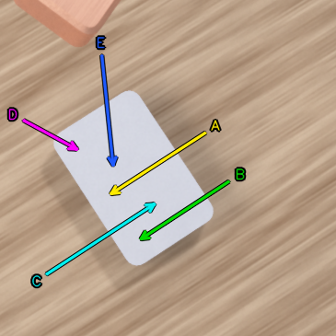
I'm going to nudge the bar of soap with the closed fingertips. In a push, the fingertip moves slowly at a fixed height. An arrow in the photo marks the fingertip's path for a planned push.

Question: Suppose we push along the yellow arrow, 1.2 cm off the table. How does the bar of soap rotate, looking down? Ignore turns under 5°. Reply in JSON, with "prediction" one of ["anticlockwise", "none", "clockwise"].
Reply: {"prediction": "none"}
